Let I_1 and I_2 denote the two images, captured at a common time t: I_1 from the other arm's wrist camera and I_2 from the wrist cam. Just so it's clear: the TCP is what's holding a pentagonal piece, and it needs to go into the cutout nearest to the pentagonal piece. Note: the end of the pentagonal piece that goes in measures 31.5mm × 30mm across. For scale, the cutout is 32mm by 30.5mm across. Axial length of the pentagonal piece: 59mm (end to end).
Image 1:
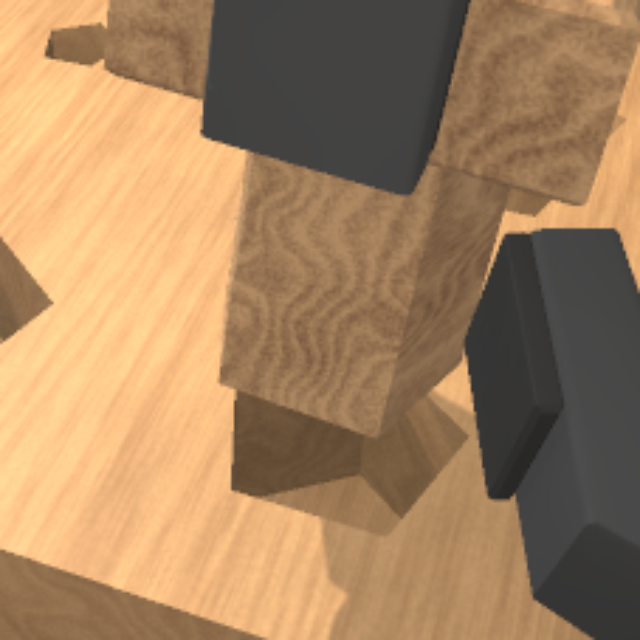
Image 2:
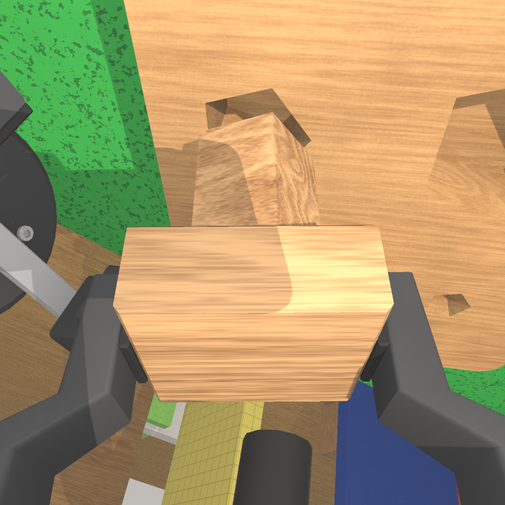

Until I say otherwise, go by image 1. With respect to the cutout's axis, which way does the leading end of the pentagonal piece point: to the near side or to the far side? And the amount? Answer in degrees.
Near side, 8°
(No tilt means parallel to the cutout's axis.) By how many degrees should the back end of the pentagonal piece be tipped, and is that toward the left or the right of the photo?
6°, toward the left.
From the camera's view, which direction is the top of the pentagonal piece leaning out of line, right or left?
Right
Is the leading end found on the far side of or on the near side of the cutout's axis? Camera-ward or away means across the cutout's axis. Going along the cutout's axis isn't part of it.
Far side
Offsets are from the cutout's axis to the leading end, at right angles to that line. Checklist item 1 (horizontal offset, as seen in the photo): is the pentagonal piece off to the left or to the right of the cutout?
Left
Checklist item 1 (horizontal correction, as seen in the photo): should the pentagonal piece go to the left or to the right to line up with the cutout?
Right
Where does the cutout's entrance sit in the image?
(338, 431)
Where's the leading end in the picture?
(328, 346)
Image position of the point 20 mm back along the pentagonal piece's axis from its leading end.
(357, 211)
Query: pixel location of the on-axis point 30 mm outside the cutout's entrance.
(351, 258)
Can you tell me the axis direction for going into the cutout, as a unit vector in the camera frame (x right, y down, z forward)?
[0.02, 0.79, 0.61]
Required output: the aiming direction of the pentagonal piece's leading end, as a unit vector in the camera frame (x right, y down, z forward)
[-0.10, 0.85, 0.52]
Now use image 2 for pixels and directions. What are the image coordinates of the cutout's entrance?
(253, 135)
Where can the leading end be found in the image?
(252, 159)
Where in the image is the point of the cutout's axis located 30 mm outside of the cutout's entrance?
(236, 208)
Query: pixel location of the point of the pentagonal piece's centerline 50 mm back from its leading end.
(253, 325)
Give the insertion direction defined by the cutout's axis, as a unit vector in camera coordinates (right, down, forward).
[0.15, -0.76, 0.63]
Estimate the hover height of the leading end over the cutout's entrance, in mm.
13 mm
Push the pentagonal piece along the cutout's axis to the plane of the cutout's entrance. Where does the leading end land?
(259, 129)
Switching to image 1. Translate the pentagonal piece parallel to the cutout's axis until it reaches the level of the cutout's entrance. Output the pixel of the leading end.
(324, 417)
